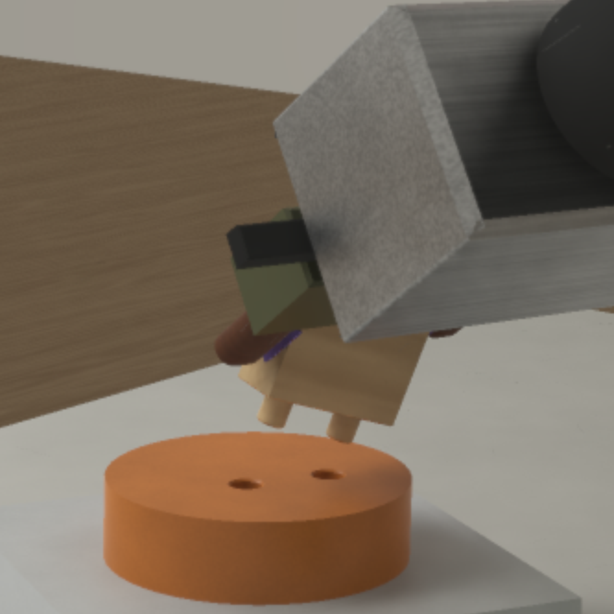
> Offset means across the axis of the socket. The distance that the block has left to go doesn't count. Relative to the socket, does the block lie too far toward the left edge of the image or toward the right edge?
It lies too far toward the right edge.

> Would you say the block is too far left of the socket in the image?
No

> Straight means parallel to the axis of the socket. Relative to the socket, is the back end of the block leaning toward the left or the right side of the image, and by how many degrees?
Toward the right side, 20 degrees

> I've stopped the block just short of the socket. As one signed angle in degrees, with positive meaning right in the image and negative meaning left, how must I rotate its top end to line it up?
-20°

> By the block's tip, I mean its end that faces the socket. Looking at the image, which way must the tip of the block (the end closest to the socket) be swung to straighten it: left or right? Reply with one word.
right

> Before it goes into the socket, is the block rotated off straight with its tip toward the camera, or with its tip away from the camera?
It's rotated with its tip toward the camera.
